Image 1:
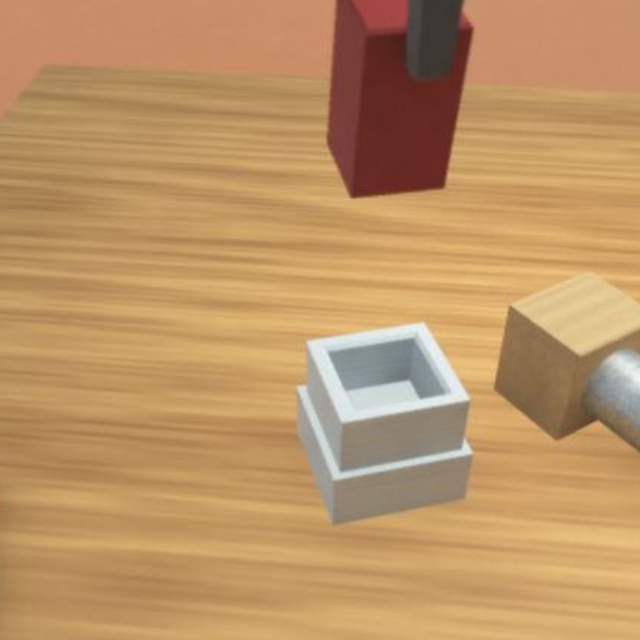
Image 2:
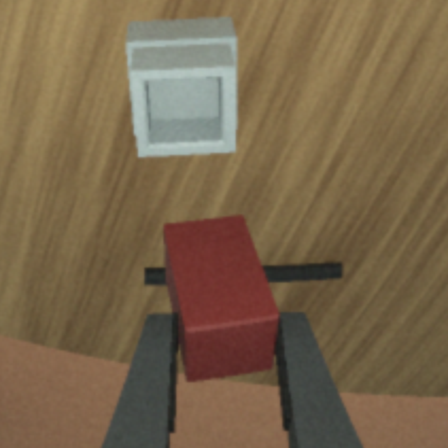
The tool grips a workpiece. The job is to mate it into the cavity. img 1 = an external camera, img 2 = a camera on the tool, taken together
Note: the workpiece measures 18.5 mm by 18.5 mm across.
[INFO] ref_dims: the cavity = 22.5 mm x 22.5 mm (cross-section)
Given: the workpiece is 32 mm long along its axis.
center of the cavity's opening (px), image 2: [184, 113]
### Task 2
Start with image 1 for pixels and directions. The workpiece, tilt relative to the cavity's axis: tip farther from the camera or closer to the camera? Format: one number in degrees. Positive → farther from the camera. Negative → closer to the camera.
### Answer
6
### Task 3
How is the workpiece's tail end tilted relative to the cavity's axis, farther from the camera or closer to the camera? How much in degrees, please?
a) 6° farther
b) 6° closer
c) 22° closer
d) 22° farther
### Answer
b
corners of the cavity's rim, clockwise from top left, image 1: [326, 348], [414, 334], [447, 391], [353, 408]
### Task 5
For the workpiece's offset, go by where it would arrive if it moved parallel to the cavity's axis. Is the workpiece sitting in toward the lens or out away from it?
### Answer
in
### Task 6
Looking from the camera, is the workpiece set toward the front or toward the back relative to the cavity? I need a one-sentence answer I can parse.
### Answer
It is set toward the front.
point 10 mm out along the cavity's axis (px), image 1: [388, 335]
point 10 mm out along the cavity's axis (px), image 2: [186, 131]
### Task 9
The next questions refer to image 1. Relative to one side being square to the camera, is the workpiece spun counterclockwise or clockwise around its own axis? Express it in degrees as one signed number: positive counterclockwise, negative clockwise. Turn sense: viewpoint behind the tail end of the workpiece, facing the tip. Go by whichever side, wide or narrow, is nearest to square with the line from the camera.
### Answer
20
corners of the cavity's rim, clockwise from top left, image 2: [145, 82], [221, 79], [222, 142], [150, 145]
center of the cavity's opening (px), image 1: [385, 369]
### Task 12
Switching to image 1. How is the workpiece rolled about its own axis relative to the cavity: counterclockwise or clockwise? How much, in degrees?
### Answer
2° clockwise
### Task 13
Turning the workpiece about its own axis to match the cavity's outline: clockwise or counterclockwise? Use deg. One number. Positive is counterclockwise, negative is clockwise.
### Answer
2
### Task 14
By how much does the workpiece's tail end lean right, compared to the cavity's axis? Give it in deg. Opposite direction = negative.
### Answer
3
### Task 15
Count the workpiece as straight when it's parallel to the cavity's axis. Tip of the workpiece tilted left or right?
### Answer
Left
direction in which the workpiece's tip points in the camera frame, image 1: [-0.04, 0.65, 0.76]
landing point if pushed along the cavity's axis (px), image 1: [370, 378]
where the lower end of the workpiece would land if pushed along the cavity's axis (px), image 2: [192, 125]
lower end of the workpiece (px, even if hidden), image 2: [202, 246]
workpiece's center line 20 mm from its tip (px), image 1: [395, 71]
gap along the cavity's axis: 53.2 mm
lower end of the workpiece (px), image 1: [383, 168]
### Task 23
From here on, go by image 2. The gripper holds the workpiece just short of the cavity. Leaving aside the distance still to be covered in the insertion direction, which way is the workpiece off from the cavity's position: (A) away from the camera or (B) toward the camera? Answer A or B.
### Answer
A
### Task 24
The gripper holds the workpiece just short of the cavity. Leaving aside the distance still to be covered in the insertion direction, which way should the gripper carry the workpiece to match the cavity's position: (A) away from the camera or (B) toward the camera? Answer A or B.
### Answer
B
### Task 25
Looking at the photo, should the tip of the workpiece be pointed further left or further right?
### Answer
It should be pointed further right.
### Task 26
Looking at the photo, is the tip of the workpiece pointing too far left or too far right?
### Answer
It's pointing too far left.
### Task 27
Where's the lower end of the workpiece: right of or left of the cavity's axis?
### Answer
right
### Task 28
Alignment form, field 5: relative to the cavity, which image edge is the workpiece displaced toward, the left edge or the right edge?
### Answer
Right edge
